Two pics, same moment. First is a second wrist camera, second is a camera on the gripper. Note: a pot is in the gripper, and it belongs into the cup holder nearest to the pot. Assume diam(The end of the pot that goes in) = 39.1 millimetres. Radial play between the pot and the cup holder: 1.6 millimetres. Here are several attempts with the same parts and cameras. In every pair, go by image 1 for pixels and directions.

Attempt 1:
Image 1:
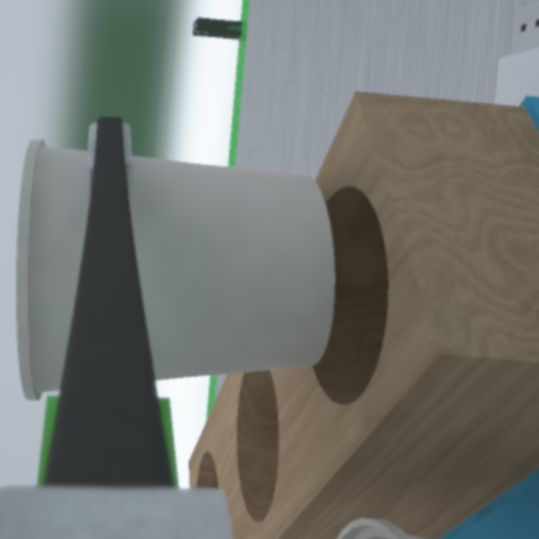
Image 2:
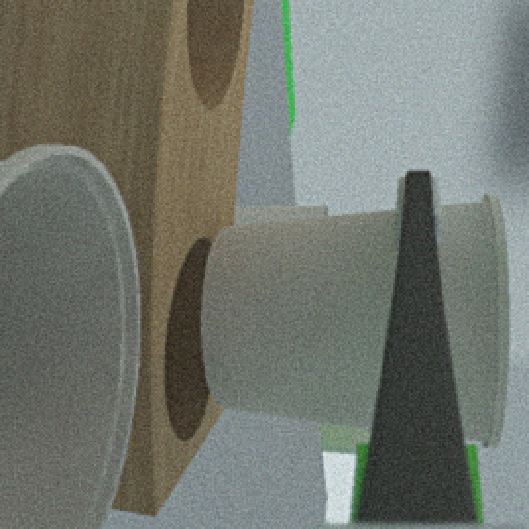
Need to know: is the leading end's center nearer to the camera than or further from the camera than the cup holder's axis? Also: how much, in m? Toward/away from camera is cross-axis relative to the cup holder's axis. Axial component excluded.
0.0072 m further

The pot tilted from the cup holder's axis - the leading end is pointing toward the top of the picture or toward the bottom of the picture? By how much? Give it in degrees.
4° up

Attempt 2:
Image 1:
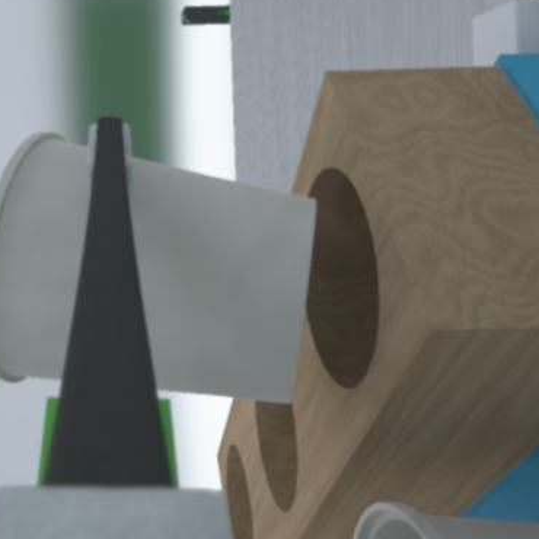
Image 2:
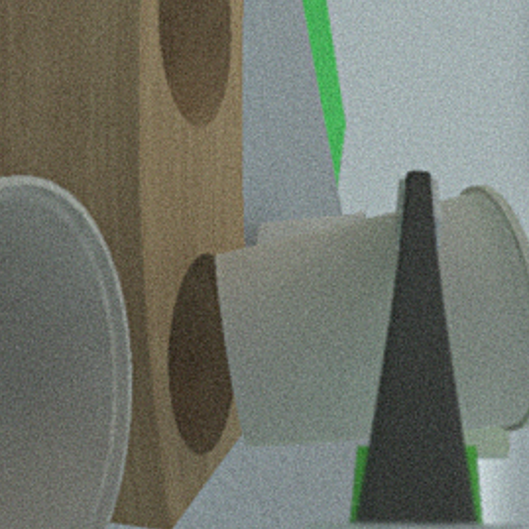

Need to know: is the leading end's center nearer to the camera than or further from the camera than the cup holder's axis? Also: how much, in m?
0.0005 m nearer

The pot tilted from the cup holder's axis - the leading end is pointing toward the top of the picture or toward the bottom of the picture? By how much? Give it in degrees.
12° down

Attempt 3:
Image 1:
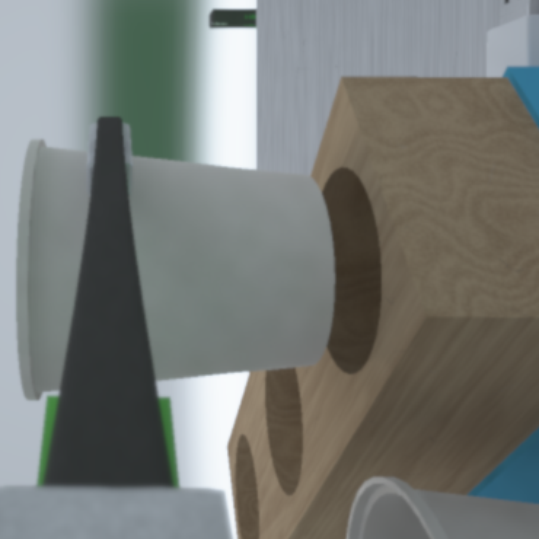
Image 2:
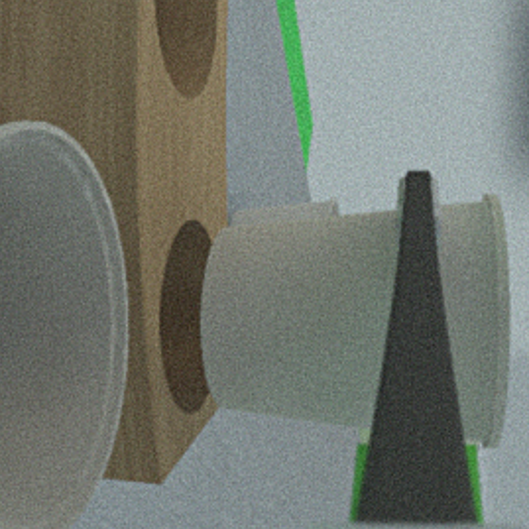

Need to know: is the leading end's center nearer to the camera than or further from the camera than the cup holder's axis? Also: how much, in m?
0.0000 m

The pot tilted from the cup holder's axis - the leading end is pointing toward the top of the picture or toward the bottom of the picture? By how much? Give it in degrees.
0°
